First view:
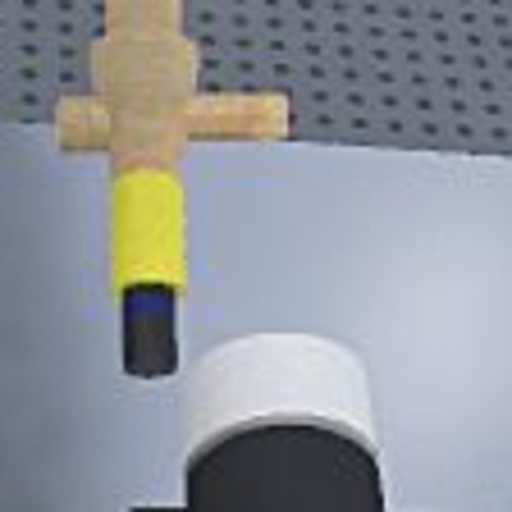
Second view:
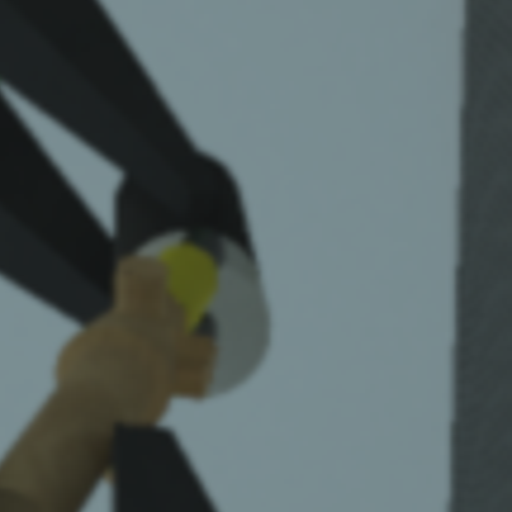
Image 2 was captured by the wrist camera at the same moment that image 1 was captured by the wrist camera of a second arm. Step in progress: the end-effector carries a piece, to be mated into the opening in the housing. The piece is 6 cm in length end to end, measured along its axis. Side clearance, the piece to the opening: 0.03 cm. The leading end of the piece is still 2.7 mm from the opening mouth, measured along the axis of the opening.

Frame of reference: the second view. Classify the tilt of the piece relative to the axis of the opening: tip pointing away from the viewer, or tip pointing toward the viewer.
Away
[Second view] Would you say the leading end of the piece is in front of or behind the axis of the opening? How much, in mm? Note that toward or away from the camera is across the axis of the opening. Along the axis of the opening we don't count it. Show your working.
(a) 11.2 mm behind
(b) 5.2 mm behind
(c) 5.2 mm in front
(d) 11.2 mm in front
The second view: tip at (203, 249), opening at (194, 331)
The first view: tip at (150, 369), opening at (273, 391)
Let g be the gap along the axis, d the offset away from the second view's camera, and s the offset to the right in the second view
s ≈ 2.4 mm
In the second view it looks -8.8 mm out along the axis: 0.45 g + 0.89 d - 0.01 s = -8.8
In the first view it looks 3.0 mm out along the axis: 0.81 g - 0.2 d - 0.55 s = 3.0
Solving: g = 2.6 mm, d = -11.2 mm
Final answer: d
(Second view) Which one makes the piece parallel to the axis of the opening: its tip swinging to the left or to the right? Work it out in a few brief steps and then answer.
Tip at (203, 249)
50 mm back along its center line: (51, 471)
If it were straight, that would be at (244, 495)
The difference has a component of 187.8 px to the left
At about 12.32 px/mm, that's 187.8 / 12.32 = 15.2 mm
Its back end leans asin(15.2 / 50) = 18° that way, so its tip points to the right
Final answer: Left
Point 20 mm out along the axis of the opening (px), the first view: (258, 230)
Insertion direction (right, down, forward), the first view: [0.06, 0.81, -0.58]
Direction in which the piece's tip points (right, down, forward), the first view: [0.03, 0.95, -0.30]
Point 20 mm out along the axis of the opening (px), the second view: (205, 418)
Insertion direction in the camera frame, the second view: [0.06, -0.41, 0.91]
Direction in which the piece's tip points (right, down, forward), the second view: [0.37, -0.38, 0.85]
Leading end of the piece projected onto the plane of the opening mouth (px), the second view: (202, 239)
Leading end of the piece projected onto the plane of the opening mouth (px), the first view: (151, 393)
